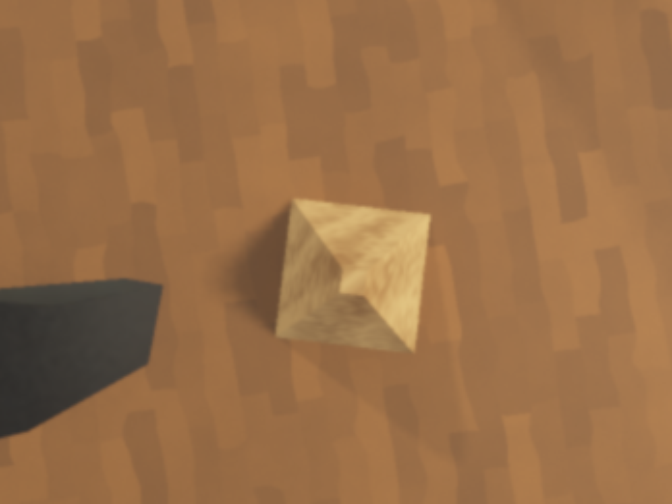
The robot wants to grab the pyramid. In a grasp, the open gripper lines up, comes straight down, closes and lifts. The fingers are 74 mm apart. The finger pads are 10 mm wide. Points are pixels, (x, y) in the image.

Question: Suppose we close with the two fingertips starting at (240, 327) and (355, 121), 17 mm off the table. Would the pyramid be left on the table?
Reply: Yes
